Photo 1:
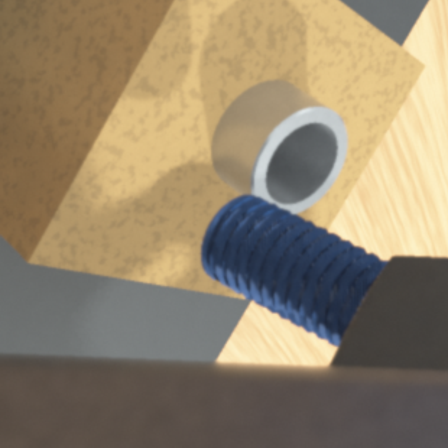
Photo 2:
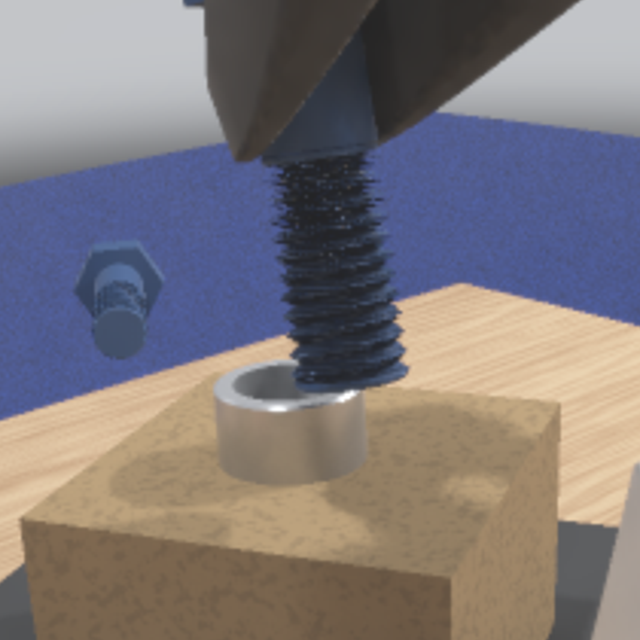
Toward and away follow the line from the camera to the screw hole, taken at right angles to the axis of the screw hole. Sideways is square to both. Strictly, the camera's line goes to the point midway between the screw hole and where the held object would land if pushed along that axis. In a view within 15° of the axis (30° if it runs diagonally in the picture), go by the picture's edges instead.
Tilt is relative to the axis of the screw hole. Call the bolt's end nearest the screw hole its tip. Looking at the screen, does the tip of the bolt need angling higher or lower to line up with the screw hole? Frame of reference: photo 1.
Higher

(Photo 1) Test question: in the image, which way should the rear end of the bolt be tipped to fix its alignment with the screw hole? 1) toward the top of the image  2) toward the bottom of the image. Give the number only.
2

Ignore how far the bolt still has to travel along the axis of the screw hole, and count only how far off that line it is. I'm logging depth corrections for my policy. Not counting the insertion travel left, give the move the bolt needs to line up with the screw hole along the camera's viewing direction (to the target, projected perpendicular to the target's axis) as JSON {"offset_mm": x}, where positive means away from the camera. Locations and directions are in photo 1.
{"offset_mm": 9.3}

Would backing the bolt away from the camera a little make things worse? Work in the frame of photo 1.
No

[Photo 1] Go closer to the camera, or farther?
Farther.

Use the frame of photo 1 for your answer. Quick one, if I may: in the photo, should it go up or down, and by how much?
Up, 17.1 mm

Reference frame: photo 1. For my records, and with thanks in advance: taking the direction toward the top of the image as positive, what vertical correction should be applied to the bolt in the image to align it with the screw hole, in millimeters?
+17.1 mm

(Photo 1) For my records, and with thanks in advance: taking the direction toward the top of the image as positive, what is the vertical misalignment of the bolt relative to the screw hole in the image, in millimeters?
-17.1 mm

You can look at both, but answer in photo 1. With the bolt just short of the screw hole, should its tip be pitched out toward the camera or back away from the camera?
Back away from the camera

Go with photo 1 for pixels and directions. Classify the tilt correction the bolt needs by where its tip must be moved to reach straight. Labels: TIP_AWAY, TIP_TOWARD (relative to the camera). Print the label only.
TIP_AWAY

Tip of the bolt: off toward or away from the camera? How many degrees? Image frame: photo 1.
Toward, 5°
